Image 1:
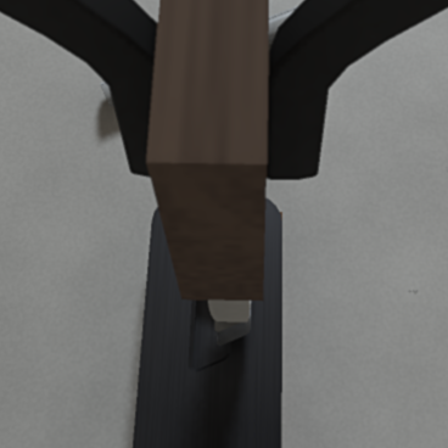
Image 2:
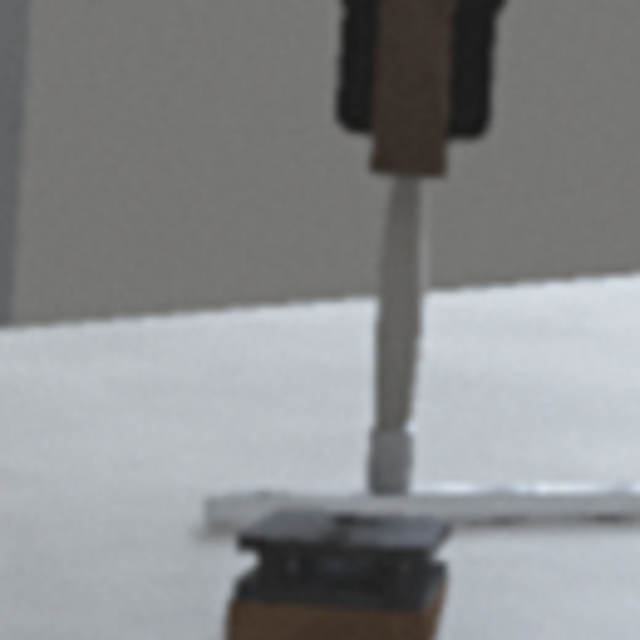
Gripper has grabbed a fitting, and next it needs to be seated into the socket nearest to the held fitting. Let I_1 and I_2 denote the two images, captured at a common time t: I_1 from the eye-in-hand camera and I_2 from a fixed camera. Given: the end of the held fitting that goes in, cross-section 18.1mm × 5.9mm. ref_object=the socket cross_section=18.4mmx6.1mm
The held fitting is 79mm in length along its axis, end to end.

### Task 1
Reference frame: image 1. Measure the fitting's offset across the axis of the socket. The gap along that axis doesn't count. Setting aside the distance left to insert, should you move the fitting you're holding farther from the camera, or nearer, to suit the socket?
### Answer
Nearer
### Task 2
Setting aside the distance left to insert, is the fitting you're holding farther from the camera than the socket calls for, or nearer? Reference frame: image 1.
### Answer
Farther
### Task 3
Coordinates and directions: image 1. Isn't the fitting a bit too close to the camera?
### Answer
No
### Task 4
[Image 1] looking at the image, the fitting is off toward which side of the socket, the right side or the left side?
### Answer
the right side
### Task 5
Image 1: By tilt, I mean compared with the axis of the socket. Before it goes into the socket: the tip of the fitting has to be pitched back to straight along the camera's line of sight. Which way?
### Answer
Toward the lens
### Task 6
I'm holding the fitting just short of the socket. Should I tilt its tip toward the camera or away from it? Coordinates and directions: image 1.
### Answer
Toward the camera.
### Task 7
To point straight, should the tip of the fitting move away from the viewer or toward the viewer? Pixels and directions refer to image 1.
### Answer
toward
